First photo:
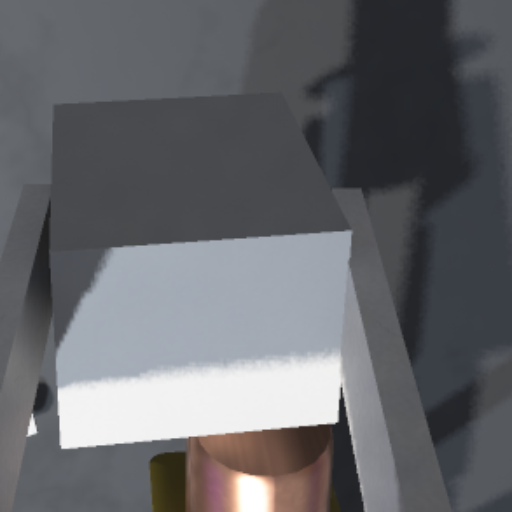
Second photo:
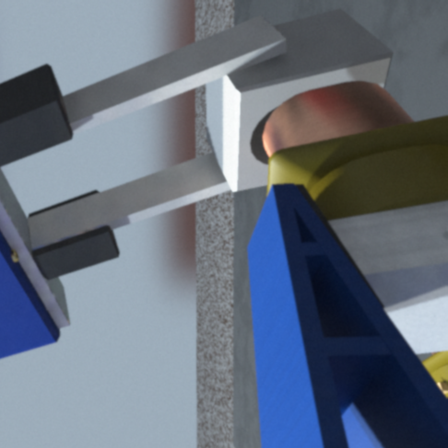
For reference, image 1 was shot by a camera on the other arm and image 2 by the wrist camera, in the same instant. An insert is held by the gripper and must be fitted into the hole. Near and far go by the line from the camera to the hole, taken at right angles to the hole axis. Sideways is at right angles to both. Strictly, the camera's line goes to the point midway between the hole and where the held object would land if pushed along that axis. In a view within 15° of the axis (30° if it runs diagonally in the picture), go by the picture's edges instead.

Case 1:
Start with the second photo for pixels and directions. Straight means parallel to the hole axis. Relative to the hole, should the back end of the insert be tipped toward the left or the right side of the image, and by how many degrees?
Toward the right side, 3 degrees

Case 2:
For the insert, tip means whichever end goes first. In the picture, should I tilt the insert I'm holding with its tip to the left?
Yes

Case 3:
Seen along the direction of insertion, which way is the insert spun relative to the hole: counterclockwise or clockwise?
It's spun counterclockwise.

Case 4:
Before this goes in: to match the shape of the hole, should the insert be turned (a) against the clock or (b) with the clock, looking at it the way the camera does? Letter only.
b

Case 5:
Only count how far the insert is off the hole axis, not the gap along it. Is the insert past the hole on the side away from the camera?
No

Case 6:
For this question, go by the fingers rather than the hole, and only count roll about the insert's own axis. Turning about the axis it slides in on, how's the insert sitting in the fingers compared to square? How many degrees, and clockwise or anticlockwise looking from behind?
15 degrees anticlockwise

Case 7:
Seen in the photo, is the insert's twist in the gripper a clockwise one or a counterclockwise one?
It's a counterclockwise twist.
